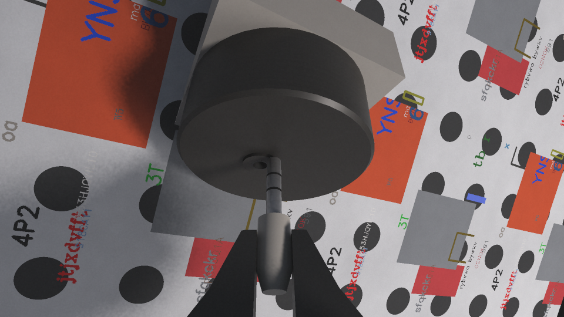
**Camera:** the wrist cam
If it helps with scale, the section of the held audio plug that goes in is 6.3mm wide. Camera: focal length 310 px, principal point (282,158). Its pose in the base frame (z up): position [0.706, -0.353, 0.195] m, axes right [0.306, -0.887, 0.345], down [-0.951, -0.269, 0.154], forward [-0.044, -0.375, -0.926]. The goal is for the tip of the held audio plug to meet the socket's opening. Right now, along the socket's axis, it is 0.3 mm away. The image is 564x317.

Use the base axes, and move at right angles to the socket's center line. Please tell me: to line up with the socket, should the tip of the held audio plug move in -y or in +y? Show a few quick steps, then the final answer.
Move right ≈ -6.1 mm, along [0.25, -0.92, 0.31]
Move away from the camera ≈ 6.4 mm, along [-0.57, -0.39, -0.72]
y: -6.1 × -0.92 + 6.4 × -0.39 = 3.1 mm
Answer: +y
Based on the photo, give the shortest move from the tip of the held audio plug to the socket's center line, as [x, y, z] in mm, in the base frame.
[-5.1, 3.1, -6.5]
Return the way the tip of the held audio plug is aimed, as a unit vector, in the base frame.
[0.73, 0.01, -0.69]
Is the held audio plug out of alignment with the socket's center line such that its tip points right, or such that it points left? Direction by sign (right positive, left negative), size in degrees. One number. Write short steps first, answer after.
Tip at (273,159)
50 mm back along its center line: (274,271)
If it were straight, that would be at (268,274)
The difference has a component of 5.4 px right
At about 2.76 px/mm, that's 5.4 / 2.76 = 2.0 mm
Its back end leans asin(2.0 / 50) = 2° that way, so its tip points left
Answer: -2
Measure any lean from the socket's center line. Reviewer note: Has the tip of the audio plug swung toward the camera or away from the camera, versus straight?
The tip has swung 4° away from the camera.
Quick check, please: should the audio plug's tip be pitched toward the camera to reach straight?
Yes
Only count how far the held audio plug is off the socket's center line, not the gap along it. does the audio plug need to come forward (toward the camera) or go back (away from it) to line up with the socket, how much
back, 6.4 mm
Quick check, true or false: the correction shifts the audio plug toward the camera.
False
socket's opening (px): (260,165)
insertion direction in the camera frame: [0.02, -0.84, 0.54]
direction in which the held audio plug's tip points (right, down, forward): [-0.02, -0.80, 0.60]
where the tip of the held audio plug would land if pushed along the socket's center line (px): (273,158)
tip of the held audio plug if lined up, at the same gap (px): (260,165)
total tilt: 5 degrees
